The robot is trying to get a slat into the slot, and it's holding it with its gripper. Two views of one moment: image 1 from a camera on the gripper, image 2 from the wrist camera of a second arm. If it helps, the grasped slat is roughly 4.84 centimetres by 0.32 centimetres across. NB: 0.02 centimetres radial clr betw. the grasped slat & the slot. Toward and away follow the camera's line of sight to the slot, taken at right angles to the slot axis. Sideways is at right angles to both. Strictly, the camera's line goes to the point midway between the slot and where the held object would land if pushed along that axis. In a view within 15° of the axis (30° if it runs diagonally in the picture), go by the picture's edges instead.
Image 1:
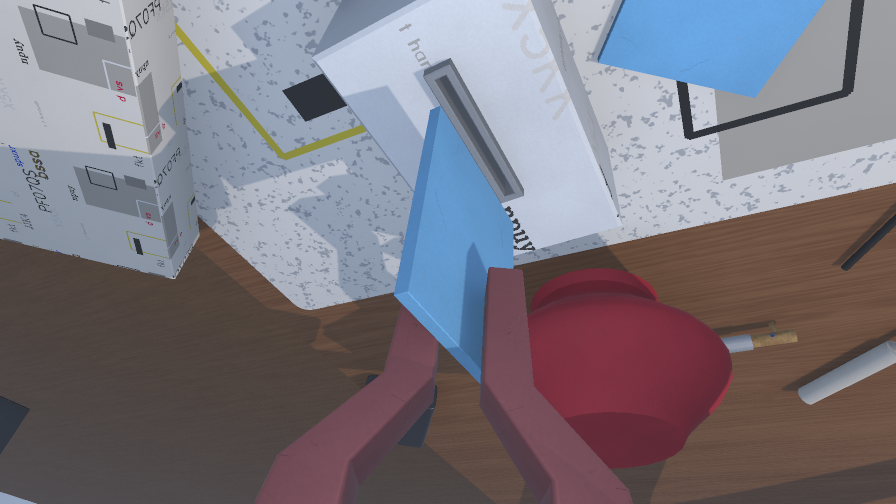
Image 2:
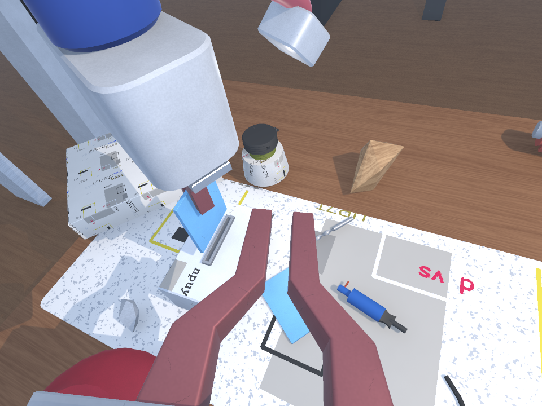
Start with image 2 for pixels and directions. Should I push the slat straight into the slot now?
Yes. It's lined up and straight, so guide it straight in.
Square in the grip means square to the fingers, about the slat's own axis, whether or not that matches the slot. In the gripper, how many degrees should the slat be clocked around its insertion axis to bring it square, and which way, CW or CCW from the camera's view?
30° CW
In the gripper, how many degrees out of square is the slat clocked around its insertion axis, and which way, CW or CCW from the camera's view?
30° CCW
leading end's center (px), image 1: [475, 171]
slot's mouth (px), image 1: [478, 142]
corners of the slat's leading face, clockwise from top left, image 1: [430, 109], [440, 105], [513, 223], [504, 226]
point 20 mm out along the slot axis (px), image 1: [474, 184]
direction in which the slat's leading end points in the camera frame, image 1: [0.09, -0.75, 0.66]
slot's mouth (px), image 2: [218, 237]
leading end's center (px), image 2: [214, 229]
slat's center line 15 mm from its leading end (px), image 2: [209, 220]
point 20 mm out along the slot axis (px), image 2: [212, 226]
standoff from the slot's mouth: 14.2 mm
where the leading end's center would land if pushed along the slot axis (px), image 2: [218, 237]
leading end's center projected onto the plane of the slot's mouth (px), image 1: [478, 142]
